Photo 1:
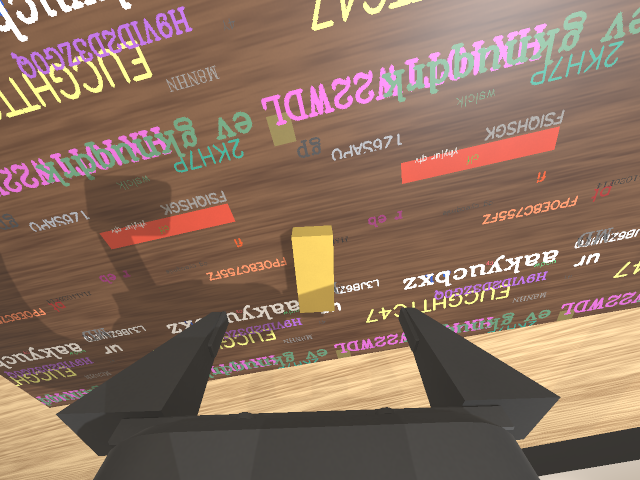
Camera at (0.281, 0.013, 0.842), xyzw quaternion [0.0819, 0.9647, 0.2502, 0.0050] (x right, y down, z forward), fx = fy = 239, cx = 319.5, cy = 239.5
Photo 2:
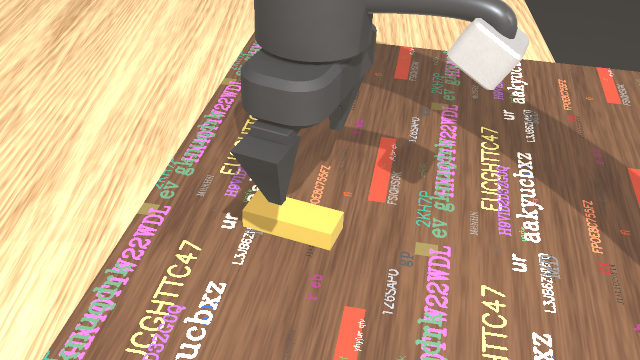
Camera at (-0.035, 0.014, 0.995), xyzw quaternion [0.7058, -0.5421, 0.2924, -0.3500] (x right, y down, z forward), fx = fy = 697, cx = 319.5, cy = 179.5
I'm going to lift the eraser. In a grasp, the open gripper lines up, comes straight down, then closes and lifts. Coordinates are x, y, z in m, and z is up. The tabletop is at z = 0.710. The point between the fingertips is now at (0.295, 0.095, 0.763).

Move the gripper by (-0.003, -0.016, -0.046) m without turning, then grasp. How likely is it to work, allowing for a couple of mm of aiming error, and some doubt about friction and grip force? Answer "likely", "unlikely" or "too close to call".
likely

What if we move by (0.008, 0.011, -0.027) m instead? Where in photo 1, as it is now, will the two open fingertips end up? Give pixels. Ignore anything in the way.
(236, 296) and (371, 293)

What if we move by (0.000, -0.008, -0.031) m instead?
(240, 264) and (381, 261)

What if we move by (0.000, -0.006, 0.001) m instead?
(222, 309) and (399, 305)
